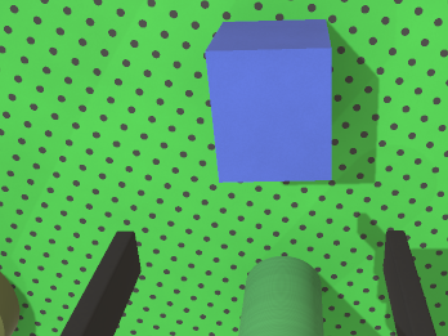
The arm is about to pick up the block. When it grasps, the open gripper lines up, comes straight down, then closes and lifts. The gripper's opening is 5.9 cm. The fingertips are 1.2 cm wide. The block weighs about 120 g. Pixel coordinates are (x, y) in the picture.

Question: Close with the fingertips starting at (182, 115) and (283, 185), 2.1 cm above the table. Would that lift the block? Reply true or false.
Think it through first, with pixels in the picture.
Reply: Way in: clear.
The fingers overlap it by 2.7 cm from their tips.
They meet a corner or a slope.
That's too steep for friction to hold.
Answer: false
